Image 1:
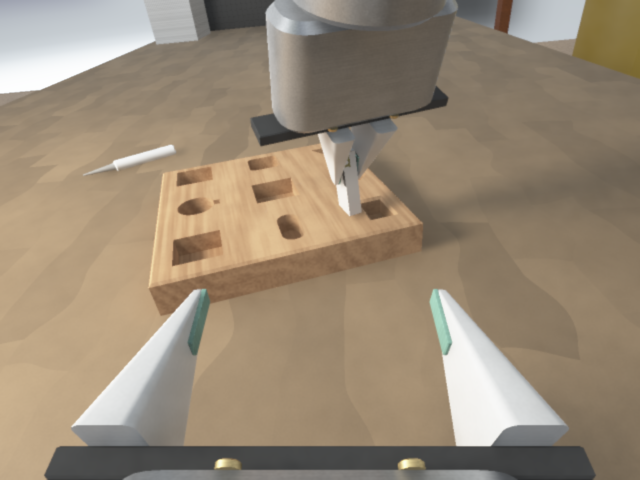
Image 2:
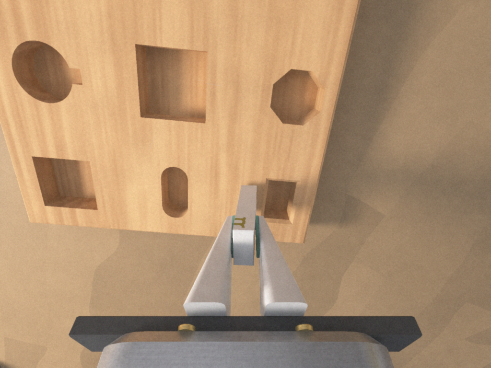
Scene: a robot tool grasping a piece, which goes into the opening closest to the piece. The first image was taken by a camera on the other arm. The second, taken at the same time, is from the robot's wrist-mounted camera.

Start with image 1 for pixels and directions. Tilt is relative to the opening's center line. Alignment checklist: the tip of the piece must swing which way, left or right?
left
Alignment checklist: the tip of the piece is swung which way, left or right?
right
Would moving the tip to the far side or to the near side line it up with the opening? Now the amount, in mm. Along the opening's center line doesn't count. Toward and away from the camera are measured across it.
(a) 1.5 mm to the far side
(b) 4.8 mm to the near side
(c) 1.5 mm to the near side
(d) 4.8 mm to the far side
d
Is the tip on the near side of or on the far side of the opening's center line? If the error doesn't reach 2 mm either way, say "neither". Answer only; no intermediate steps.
near side
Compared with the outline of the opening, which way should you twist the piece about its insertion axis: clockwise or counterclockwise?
Twist it clockwise.
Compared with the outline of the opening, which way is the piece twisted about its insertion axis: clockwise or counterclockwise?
It's twisted counterclockwise.
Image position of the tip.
(350, 209)
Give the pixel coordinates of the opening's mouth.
(376, 207)
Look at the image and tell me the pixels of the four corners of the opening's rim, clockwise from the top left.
(358, 201), (379, 197), (394, 213), (372, 218)
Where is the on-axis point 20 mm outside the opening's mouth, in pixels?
(375, 179)
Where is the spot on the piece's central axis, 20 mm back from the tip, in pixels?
(346, 181)
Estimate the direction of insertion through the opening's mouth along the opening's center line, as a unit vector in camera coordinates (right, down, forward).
[0.09, 0.83, 0.56]
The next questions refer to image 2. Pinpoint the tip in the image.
(248, 199)
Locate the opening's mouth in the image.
(279, 202)
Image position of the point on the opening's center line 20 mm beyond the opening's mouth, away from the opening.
(284, 221)
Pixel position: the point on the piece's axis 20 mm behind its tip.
(246, 218)
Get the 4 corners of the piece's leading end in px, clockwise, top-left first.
(241, 184), (256, 185), (256, 213), (241, 212)
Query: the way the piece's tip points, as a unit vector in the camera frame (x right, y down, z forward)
[0.06, -0.40, 0.91]
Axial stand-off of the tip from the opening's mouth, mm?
2.1 mm
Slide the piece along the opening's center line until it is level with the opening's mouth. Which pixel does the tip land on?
(248, 197)
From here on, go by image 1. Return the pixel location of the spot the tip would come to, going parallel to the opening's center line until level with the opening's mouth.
(350, 211)
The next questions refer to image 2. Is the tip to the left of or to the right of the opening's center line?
left
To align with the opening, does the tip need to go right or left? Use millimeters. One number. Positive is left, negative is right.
-16.6
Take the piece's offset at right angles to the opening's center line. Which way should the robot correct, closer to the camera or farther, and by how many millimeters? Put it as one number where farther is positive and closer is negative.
+5.6 mm
